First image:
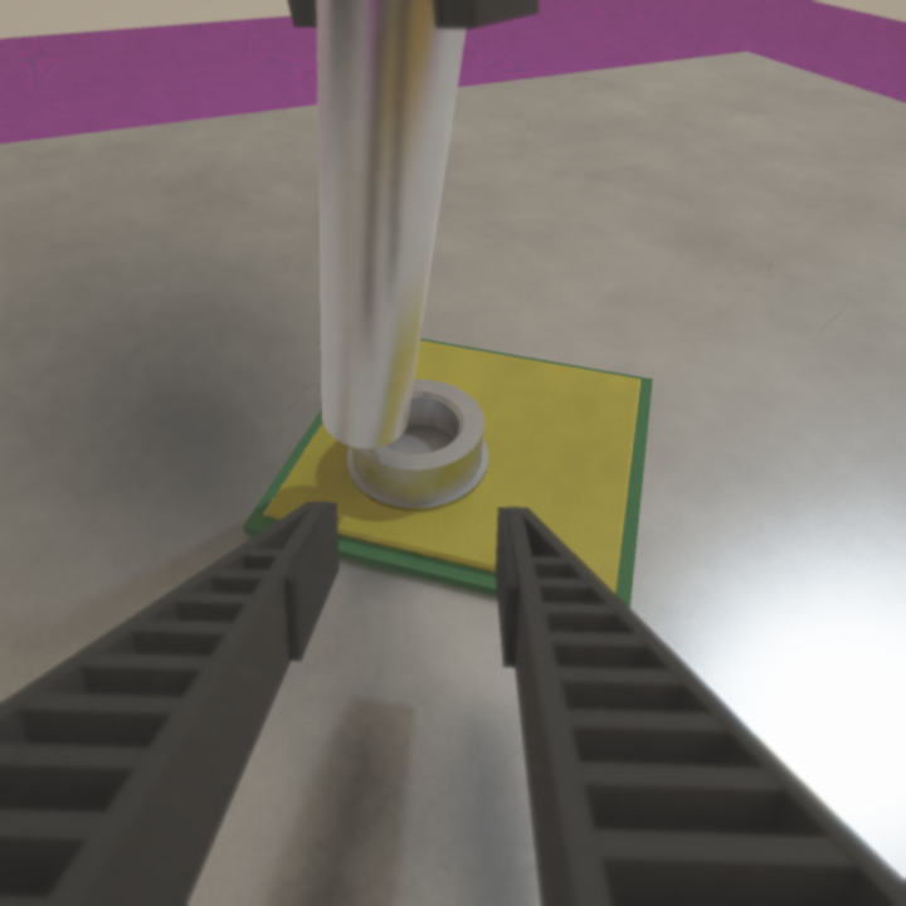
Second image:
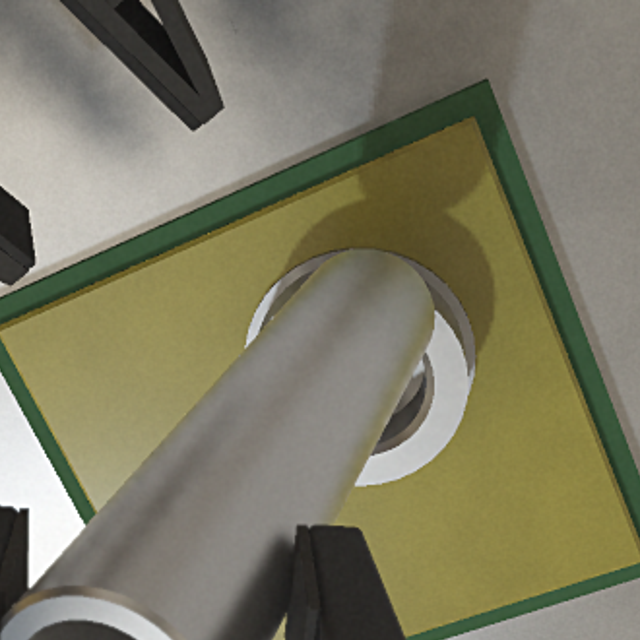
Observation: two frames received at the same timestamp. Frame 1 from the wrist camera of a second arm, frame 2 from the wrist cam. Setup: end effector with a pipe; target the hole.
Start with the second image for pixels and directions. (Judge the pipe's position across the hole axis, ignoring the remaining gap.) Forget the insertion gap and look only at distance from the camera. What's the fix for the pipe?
Move it away from the camera.
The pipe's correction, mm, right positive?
-1 mm
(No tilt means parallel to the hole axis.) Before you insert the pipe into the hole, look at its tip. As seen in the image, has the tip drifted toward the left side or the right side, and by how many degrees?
The right side, 10.5 degrees
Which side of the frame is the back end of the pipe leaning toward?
Left
